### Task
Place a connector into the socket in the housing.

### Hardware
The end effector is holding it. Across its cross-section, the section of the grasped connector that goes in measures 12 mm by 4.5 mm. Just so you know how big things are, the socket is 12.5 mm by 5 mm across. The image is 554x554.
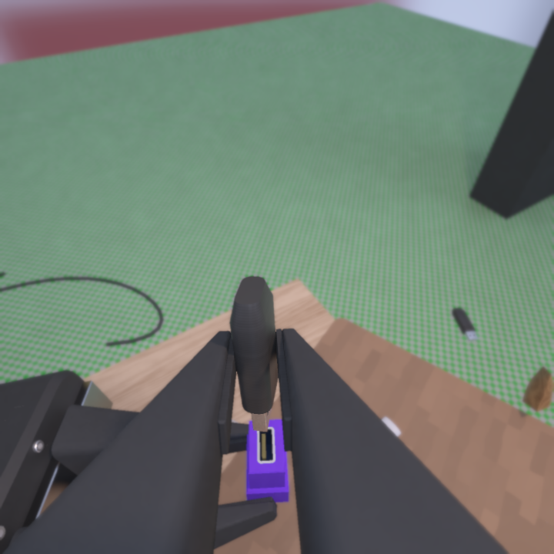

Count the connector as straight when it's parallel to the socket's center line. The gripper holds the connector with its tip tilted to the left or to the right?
The tip is tilted to the right.
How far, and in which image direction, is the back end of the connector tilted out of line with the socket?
2° to the left
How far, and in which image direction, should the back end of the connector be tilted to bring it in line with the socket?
2° to the right
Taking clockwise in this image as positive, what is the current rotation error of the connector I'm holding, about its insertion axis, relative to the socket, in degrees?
+11°
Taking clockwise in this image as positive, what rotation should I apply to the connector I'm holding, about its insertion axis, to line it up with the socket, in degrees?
-11°
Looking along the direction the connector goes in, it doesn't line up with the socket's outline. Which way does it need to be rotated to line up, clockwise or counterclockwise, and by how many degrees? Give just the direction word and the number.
counterclockwise 11
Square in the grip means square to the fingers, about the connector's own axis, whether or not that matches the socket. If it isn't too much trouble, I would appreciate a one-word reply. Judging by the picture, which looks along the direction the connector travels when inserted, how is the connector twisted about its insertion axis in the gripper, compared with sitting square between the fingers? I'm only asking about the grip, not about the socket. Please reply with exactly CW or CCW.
CW
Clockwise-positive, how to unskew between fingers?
-12°
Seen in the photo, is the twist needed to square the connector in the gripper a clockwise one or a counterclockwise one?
It's a counterclockwise twist.
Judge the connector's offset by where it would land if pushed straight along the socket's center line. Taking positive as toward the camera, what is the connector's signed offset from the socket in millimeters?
+4.9 mm
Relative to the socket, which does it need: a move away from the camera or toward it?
away
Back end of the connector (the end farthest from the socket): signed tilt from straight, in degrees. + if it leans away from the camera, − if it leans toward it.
5°
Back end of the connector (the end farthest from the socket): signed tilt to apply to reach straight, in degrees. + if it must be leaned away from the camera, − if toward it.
-5°
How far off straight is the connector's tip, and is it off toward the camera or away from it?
5°, toward the camera
